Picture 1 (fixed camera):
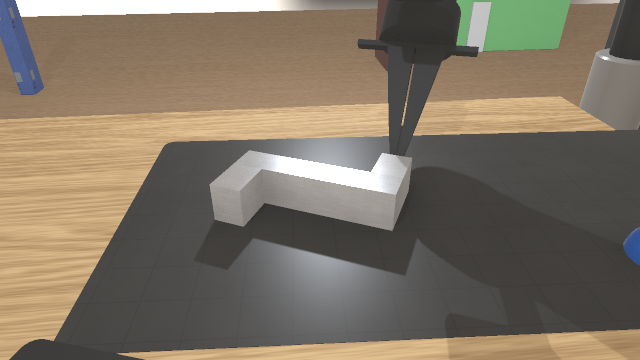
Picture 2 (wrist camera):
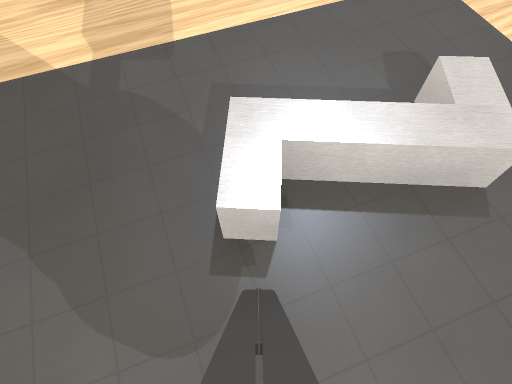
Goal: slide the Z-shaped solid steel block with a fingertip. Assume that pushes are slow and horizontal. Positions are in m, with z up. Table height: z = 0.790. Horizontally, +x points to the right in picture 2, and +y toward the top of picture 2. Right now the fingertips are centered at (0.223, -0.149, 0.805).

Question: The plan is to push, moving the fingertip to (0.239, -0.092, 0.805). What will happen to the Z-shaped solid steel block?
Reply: It slides, and turns clockwise by about 10° (seen from above).

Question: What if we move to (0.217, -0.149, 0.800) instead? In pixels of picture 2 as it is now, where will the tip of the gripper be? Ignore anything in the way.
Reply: (243, 296)

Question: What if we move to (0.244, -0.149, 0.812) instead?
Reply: (314, 291)

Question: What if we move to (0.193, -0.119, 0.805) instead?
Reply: (189, 224)
